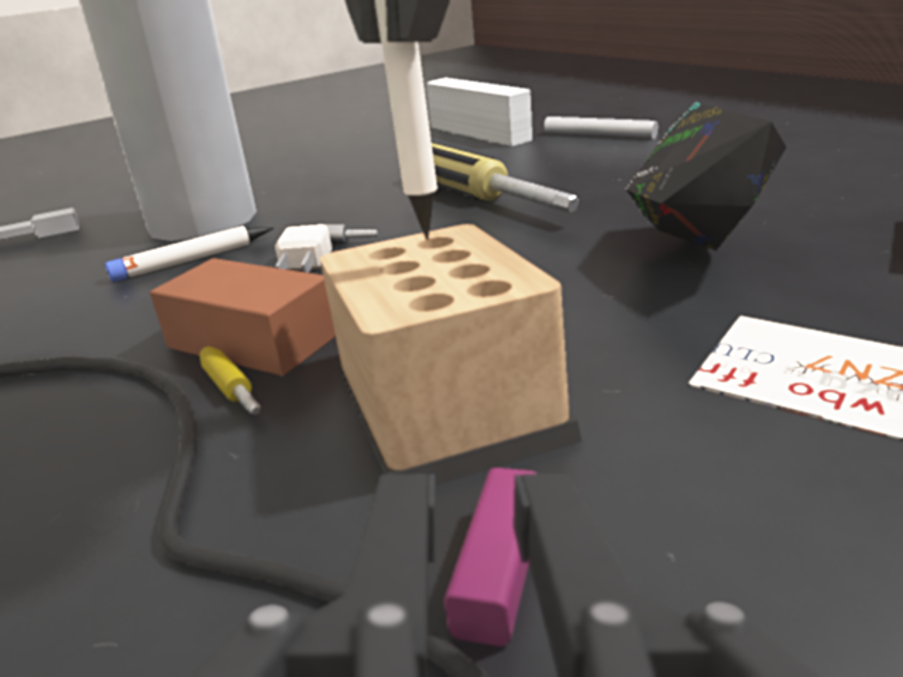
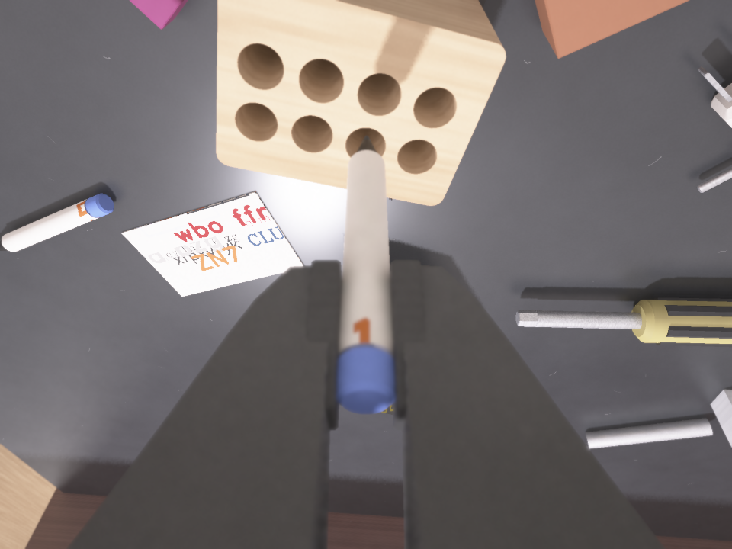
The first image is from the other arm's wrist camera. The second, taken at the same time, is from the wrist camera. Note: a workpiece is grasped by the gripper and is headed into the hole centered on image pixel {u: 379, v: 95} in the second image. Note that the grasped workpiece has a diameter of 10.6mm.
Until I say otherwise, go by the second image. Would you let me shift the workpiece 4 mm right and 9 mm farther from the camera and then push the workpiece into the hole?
No. That move goes the wrong way. Move the workpiece 4 mm right and 9 mm closer to the camera. Then slide it straight in.

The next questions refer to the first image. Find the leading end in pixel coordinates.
[427, 239]

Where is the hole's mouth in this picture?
[400, 267]

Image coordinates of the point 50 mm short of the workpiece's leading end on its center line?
[404, 80]

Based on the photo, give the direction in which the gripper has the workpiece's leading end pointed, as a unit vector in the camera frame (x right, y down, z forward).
[0.12, 0.90, 0.42]

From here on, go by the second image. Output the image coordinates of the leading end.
[366, 136]

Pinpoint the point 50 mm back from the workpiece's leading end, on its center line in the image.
[366, 246]

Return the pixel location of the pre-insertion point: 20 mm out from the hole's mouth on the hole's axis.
[380, 128]

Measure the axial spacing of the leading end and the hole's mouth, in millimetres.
8 mm

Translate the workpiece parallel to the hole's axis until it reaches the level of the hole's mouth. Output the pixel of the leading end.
[366, 124]

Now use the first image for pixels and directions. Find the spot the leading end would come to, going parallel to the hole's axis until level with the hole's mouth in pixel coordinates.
[430, 262]

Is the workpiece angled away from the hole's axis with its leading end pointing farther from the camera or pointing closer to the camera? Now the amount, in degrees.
0°
